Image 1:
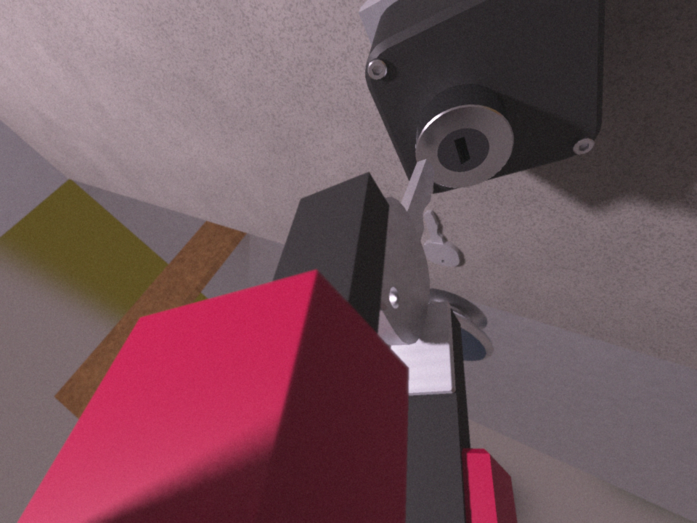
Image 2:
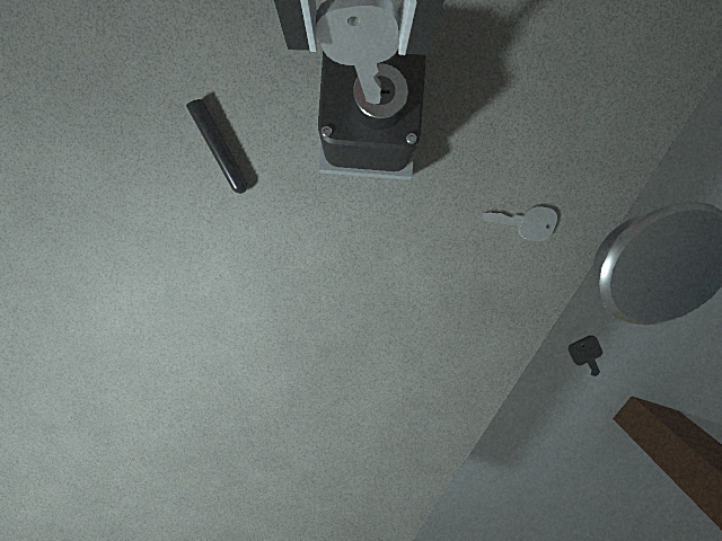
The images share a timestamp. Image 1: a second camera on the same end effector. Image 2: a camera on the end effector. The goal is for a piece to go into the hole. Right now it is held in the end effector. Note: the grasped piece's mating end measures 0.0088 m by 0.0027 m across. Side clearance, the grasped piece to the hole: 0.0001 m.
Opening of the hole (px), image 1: (462, 151)
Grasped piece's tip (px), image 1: (428, 169)
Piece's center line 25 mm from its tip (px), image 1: (413, 215)
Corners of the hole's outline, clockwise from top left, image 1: (453, 140), (464, 136), (471, 161), (461, 164)
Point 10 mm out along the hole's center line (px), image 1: (464, 171)
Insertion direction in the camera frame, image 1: [0.15, -0.77, 0.62]
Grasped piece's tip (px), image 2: (376, 100)
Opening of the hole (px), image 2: (381, 90)
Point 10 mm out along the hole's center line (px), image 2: (382, 77)
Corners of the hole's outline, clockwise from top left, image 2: (372, 86), (390, 88), (389, 94), (371, 92)
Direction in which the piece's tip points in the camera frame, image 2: [0.18, -0.07, 0.98]
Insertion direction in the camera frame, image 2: [-0.03, 0.00, 1.00]
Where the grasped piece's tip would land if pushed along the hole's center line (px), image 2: (375, 109)
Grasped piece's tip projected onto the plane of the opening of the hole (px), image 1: (428, 155)
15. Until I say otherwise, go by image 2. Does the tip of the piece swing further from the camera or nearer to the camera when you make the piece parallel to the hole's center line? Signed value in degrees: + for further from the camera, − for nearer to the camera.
-5.7
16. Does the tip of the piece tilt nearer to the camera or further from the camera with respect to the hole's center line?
Further
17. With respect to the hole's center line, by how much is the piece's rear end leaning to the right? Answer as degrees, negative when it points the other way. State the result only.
-11.1
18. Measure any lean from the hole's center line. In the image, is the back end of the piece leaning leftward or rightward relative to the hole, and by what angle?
Leftward, 11.1°
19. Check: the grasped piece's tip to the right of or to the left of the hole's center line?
Left
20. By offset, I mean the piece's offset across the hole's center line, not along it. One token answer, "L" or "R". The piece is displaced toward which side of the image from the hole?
L
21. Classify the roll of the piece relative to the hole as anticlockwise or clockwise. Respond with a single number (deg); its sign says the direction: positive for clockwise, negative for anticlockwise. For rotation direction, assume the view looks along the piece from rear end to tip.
-3.1
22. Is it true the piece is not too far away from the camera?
Yes
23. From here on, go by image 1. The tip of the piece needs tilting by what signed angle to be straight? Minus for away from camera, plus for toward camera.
+10.1°
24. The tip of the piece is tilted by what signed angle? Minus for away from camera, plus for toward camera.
-10.1°
